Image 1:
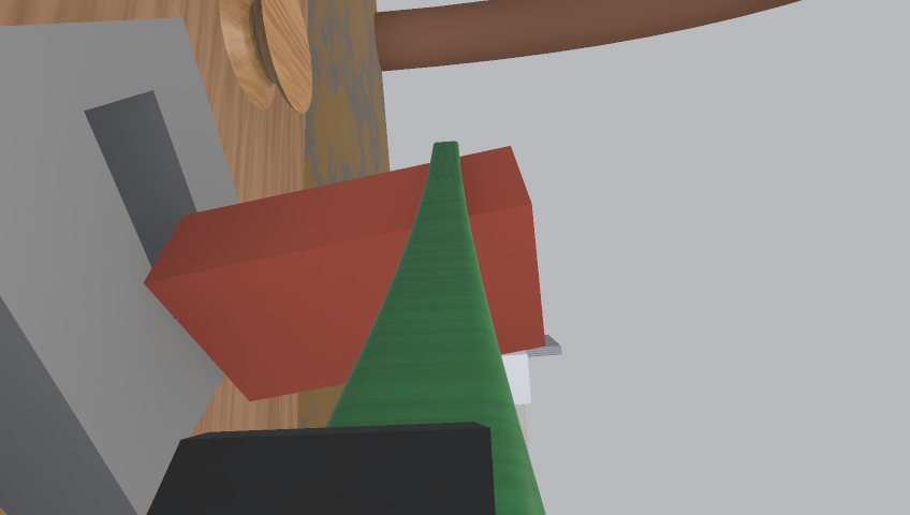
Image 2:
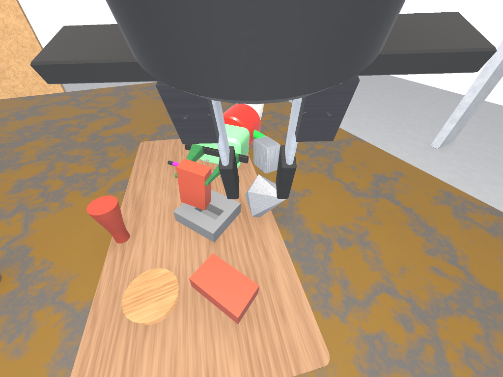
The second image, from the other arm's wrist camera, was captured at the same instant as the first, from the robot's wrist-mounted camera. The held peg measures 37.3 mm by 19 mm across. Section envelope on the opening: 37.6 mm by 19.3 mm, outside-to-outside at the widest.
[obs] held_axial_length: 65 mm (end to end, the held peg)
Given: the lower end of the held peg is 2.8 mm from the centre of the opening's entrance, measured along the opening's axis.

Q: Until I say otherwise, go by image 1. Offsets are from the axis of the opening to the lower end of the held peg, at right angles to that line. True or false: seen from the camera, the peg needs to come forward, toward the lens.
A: True

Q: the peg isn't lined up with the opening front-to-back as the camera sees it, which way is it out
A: back, away from the camera

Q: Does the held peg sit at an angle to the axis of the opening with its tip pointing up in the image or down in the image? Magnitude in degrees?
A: down, 7°

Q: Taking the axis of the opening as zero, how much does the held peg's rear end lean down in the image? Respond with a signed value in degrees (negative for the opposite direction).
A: -7

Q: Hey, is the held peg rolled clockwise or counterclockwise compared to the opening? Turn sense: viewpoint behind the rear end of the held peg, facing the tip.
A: counterclockwise

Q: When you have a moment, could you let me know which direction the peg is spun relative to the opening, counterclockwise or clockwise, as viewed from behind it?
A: Counterclockwise

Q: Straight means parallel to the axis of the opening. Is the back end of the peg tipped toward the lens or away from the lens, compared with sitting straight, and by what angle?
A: Toward the lens, 3°

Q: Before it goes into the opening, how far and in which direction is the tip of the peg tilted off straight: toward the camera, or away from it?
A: 3° away from the camera
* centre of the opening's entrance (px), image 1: [163, 205]
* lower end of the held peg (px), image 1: [218, 313]
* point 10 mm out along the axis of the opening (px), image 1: [217, 200]
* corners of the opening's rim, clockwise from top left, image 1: [83, 110], [153, 90], [217, 268], [174, 319]
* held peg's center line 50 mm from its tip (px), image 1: [454, 266]
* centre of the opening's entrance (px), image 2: [209, 209]
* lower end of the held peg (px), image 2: [196, 201]
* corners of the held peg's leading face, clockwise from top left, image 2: [187, 193], [210, 201], [205, 210], [180, 201]
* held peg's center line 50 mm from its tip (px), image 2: [194, 176]
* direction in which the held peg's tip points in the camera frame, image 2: [-0.15, 0.69, 0.71]
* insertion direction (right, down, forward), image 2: [-0.04, 0.74, 0.67]
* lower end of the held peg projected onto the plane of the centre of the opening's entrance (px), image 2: [196, 202]
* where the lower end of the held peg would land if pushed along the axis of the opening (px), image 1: [204, 314]

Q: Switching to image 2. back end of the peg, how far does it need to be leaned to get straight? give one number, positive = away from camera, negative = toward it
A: +6°
